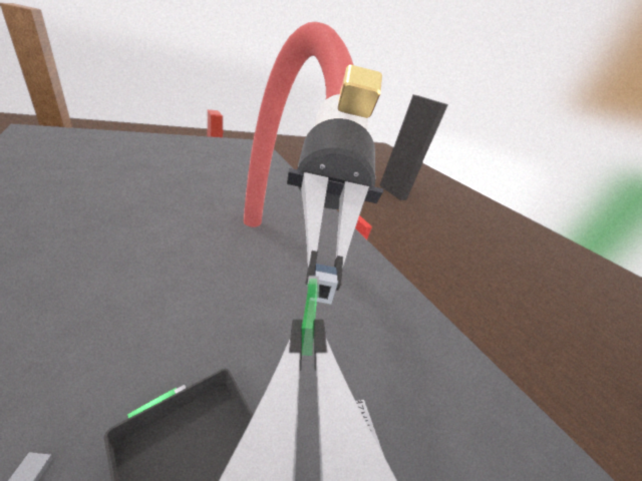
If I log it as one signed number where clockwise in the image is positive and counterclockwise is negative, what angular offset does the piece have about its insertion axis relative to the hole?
-12°

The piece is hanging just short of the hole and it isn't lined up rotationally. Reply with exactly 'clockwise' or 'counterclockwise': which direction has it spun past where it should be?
counterclockwise

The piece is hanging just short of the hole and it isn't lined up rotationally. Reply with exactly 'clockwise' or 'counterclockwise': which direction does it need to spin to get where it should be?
clockwise

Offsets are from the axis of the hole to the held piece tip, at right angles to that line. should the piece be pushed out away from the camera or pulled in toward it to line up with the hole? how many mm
pushed out away from the camera, 11 mm

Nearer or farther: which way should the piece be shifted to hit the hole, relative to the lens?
Farther

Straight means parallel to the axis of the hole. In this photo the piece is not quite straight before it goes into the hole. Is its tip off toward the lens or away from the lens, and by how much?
Away from the lens, 8°

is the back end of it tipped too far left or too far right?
left

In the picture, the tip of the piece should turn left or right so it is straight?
left

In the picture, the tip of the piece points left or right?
right

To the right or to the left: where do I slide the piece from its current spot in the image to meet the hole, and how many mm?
To the right, 7 mm
